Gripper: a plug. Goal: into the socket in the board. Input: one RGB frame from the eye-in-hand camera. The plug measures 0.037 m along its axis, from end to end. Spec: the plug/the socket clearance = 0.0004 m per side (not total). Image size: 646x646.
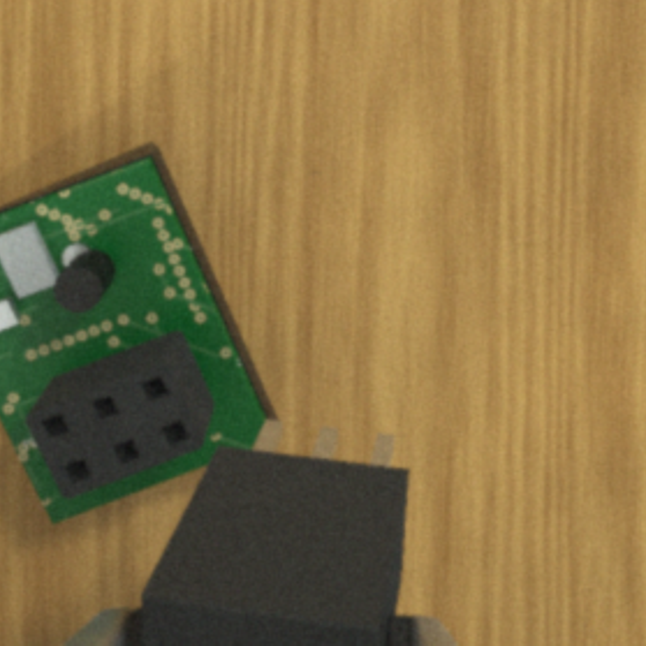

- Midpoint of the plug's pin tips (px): [328, 459]
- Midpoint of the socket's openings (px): [115, 431]
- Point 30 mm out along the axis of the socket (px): [54, 560]
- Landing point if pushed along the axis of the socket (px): [330, 413]

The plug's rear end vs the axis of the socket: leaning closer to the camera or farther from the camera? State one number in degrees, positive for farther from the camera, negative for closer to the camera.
7

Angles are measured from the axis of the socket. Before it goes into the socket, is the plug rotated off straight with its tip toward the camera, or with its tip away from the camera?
It's rotated with its tip toward the camera.

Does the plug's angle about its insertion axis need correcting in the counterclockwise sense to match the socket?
Yes.

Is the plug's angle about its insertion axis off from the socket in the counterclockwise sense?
No.

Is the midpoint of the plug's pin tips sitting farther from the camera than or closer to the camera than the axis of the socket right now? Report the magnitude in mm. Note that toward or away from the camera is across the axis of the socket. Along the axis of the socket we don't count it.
10.3 mm closer

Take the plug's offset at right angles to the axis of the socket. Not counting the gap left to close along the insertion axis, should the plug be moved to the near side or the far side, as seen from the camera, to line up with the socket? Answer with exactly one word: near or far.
far

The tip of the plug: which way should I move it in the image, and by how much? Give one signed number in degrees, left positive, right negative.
9°
